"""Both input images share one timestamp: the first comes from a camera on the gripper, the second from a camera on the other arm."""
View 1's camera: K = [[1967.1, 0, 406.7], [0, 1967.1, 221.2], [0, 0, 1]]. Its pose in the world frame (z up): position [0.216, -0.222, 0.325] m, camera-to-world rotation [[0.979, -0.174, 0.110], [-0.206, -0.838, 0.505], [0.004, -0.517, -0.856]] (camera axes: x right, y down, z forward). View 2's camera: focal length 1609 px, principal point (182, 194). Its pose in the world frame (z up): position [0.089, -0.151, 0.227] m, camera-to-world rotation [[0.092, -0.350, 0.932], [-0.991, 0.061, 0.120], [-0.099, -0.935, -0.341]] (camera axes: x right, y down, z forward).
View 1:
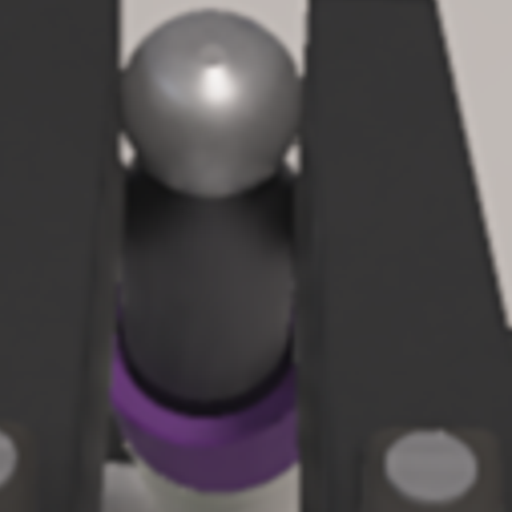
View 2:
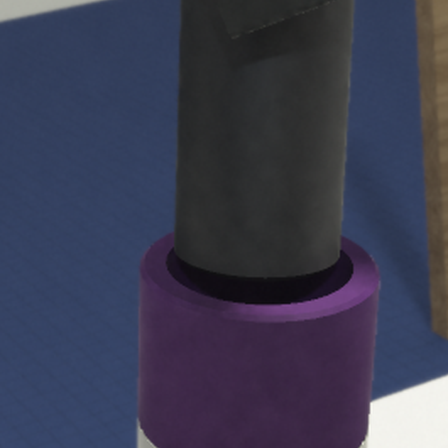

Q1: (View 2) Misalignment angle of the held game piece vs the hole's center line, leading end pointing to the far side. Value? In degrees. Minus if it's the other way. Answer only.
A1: -5.9

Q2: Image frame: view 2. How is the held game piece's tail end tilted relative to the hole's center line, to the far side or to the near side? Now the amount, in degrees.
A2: 5.9 degrees to the far side

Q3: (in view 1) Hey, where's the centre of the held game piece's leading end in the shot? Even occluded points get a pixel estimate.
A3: (206, 325)

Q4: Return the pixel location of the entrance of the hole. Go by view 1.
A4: (209, 331)

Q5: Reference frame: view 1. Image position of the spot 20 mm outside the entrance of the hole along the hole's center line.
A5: (185, 239)

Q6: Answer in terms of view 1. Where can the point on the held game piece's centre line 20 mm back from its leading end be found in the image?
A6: (208, 227)

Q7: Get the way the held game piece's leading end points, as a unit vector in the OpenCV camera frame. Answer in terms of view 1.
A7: [-0.10, 0.42, 0.90]

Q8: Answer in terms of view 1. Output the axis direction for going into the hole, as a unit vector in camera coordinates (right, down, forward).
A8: [0.00, 0.40, 0.91]

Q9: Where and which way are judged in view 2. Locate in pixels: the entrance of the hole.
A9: (259, 263)

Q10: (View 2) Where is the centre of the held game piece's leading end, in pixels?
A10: (256, 255)

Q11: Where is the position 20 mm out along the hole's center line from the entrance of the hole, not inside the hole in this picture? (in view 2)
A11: (269, 38)

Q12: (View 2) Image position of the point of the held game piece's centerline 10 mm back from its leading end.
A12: (261, 141)

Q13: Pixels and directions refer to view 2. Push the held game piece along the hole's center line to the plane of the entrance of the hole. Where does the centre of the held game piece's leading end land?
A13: (256, 263)

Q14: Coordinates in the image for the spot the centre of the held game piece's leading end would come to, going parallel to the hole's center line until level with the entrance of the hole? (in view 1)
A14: (207, 328)
